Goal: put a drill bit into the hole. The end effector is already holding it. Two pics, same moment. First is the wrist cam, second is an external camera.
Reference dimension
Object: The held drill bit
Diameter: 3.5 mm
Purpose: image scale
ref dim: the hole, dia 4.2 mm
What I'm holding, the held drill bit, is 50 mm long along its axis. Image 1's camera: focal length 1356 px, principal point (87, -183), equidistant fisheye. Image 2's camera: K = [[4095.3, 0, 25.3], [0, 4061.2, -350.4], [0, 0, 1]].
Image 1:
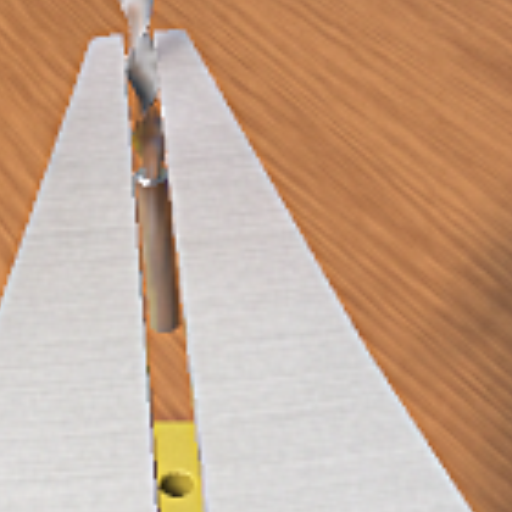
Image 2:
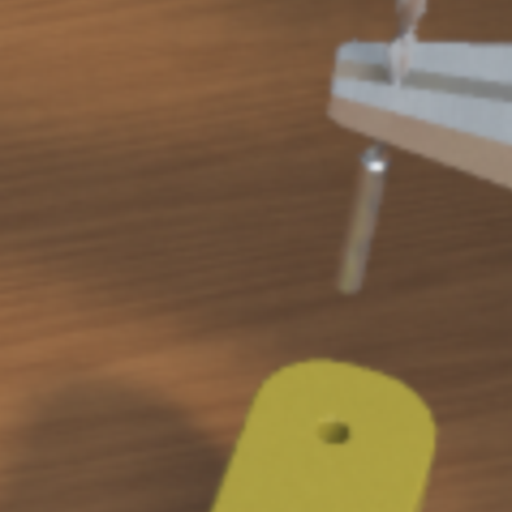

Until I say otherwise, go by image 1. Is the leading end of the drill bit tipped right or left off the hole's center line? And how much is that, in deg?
1° right

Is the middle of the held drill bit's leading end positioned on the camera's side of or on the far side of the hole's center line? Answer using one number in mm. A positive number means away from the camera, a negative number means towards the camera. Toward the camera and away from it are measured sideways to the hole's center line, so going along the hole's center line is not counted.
1.4

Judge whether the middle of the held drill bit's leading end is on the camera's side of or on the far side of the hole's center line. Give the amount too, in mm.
1.4 mm to the far side

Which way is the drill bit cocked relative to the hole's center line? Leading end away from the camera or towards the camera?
Away
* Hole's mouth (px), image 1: (177, 483)
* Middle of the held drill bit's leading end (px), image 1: (165, 324)
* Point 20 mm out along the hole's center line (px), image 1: (171, 372)
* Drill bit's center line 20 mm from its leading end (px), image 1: (153, 189)
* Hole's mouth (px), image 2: (333, 430)
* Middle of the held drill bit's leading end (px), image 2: (346, 284)
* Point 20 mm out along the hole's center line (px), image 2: (351, 320)
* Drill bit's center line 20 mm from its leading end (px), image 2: (372, 170)
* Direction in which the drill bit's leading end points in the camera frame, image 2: [-0.10, 0.78, 0.62]
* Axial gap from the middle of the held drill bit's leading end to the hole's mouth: 26.4 mm
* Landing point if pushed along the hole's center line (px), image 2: (322, 431)
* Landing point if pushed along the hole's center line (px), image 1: (173, 475)
